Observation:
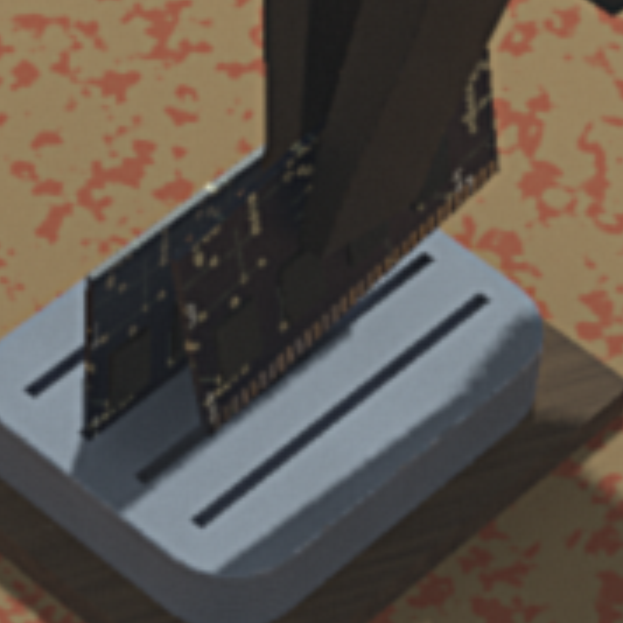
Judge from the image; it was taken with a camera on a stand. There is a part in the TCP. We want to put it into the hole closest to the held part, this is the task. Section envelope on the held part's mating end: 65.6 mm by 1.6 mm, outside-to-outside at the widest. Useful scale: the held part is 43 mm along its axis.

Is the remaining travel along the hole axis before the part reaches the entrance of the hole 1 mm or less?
no

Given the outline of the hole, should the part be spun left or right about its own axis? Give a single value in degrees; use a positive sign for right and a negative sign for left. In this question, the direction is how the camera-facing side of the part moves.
0
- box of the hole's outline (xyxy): [190, 292, 490, 528]
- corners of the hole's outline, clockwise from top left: [190, 519], [478, 292], [490, 301], [202, 528]
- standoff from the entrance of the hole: 2.5 cm
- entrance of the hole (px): [343, 407]
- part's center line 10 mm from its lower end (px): [348, 259]

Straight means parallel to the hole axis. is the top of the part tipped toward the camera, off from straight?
yes

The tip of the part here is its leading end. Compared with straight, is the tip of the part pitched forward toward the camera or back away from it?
The tip is pitched back away from the camera.
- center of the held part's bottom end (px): [353, 300]

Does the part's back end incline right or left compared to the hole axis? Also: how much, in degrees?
left, 8°

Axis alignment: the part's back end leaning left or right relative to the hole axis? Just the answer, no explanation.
left
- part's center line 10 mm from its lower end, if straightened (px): [357, 256]
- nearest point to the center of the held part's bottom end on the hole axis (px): [353, 300]
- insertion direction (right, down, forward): [-0.05, 0.64, 0.77]
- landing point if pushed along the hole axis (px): [344, 407]
